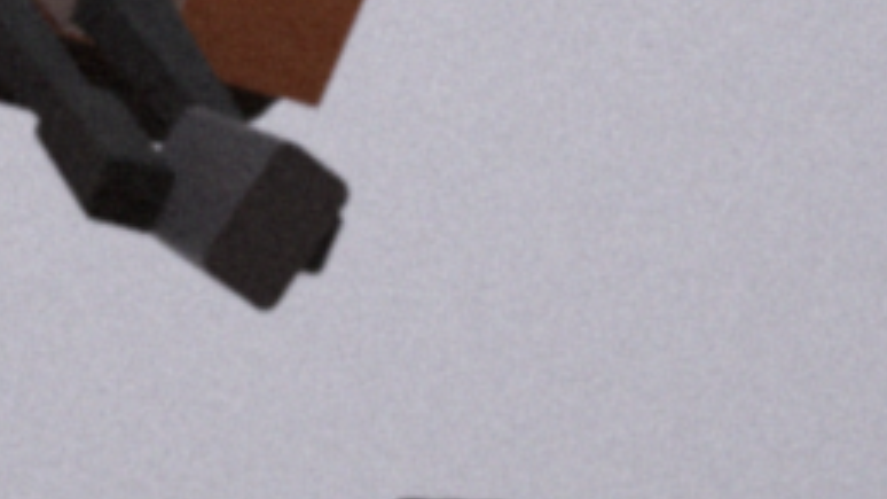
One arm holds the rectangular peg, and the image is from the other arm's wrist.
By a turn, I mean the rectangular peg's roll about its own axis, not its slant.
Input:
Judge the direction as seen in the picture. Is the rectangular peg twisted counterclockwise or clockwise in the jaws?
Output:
Clockwise
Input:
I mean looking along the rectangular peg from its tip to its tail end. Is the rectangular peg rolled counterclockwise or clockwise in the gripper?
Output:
Clockwise
